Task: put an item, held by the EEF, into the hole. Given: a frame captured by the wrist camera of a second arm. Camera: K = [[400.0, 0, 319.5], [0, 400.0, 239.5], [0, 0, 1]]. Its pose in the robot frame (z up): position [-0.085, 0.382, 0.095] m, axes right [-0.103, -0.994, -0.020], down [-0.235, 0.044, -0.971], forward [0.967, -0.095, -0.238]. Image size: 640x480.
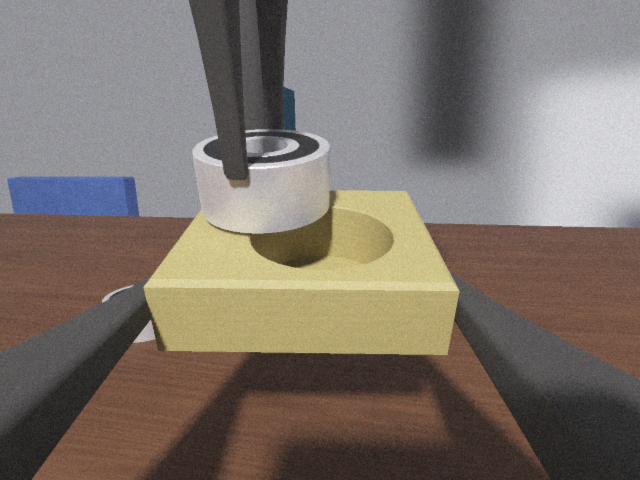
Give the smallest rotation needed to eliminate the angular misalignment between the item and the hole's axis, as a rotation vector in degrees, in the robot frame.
[1, 2, 0]
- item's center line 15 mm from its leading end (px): (263, 155)
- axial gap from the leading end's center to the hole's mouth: 2.3 mm

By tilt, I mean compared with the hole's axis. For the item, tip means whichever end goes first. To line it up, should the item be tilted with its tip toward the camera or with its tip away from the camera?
Tilt it 2° with its tip toward the camera.

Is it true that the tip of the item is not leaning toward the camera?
Yes

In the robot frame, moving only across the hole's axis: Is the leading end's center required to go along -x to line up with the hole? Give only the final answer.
yes

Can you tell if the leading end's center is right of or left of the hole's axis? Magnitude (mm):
left, 15.7 mm
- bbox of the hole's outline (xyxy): [250, 206, 393, 268]

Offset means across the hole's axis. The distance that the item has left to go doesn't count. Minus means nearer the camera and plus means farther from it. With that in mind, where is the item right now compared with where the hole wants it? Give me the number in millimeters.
+16.5 mm

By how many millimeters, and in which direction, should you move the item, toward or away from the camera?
16.5 mm toward the camera

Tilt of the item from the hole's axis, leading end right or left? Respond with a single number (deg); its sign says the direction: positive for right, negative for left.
+1

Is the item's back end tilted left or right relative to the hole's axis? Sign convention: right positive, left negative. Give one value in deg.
-1
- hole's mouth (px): (321, 232)
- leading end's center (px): (266, 203)
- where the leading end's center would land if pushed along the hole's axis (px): (267, 210)

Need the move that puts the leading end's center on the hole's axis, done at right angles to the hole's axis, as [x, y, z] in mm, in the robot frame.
[-16.6, -15.1, -3.8]
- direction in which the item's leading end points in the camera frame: [0.00, 0.87, 0.49]
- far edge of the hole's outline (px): (317, 206)
